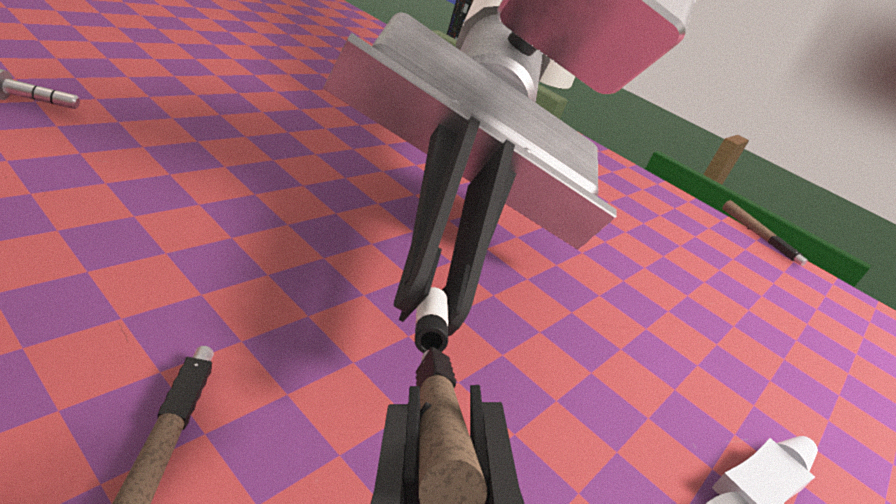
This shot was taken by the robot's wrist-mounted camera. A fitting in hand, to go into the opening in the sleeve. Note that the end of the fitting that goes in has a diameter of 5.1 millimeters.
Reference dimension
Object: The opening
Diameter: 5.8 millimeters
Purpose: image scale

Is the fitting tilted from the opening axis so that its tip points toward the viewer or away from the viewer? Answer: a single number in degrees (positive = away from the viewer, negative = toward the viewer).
21
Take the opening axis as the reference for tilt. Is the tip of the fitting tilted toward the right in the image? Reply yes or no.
no
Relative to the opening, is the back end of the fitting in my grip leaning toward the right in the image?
Yes
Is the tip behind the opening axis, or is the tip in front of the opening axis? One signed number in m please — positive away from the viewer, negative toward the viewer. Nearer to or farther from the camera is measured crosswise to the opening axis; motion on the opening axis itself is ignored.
-0.0031
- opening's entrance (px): [431, 341]
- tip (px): [431, 359]
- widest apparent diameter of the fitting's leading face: 21 px
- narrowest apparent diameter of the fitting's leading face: 21 px
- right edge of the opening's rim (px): [442, 341]
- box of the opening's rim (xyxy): [420, 332, 442, 350]
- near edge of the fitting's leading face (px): [431, 349]
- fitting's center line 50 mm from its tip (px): [444, 438]
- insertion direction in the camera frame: [-0.02, -0.40, 0.92]
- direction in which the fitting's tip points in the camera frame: [-0.07, -0.05, 1.00]
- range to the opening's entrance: 15.2 cm
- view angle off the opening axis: 33 degrees
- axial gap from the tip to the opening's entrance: 0.0129 m
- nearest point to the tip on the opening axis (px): [430, 370]
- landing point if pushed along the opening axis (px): [432, 331]
